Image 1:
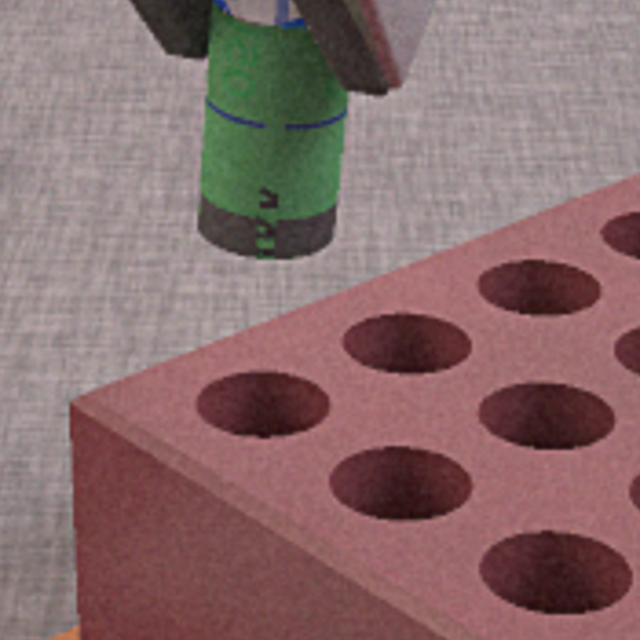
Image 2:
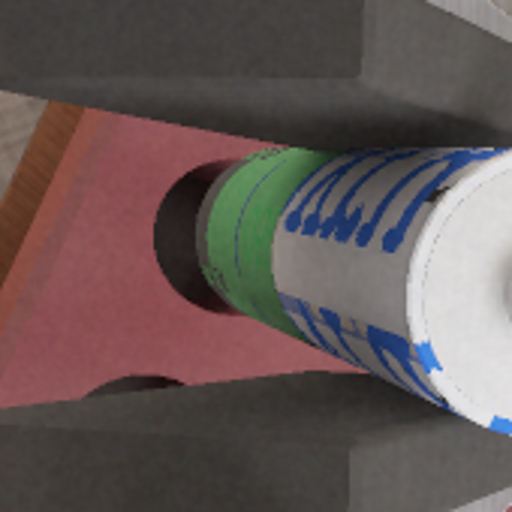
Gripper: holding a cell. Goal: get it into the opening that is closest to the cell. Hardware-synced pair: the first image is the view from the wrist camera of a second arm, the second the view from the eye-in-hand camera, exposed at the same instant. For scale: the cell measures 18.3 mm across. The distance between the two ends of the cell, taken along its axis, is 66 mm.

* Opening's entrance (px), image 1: (263, 403)
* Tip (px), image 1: (265, 230)
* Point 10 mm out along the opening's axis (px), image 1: (263, 339)
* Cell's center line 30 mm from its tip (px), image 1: (284, 12)
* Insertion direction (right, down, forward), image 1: [0.01, 0.83, 0.56]
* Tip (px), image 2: (287, 236)
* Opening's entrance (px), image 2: (237, 237)
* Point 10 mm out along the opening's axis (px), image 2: (254, 236)
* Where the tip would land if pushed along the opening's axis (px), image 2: (237, 237)
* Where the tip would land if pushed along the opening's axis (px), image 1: (263, 403)

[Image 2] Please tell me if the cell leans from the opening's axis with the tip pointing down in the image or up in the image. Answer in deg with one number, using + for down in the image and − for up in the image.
-4

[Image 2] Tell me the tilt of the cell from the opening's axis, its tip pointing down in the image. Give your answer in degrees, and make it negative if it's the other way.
-4

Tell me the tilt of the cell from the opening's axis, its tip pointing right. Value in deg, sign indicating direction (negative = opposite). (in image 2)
-1

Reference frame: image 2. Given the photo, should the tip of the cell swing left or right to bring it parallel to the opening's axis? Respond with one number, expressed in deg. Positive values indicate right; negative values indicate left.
1
